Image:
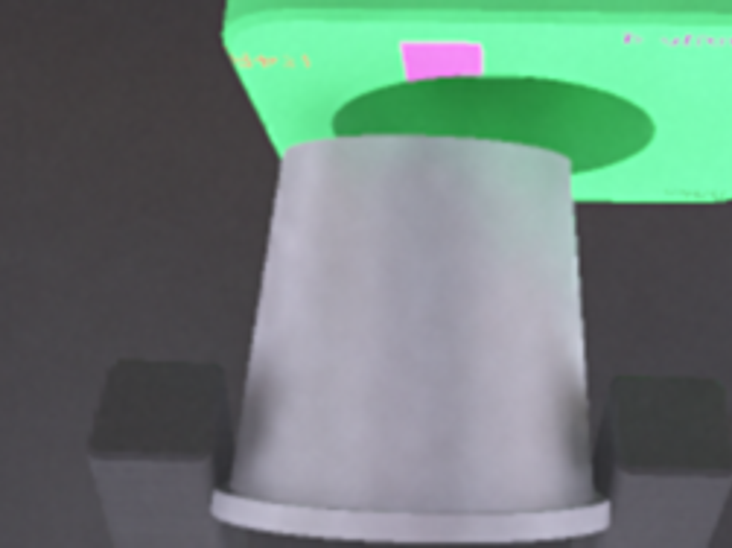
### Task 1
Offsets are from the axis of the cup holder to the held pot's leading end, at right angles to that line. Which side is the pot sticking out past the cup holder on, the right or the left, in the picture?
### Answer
left
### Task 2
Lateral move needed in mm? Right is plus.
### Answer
7 mm
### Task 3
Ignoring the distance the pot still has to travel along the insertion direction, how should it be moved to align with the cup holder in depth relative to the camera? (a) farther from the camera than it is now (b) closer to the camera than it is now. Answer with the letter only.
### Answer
a
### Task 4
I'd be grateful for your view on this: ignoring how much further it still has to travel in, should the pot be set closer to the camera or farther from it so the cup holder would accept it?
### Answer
farther
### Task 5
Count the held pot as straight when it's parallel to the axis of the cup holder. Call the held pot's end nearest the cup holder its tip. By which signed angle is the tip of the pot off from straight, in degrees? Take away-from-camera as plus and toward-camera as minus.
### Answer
-9°
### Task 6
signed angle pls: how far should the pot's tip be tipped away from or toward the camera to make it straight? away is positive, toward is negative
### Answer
+9°
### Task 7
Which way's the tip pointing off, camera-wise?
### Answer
Toward the camera.
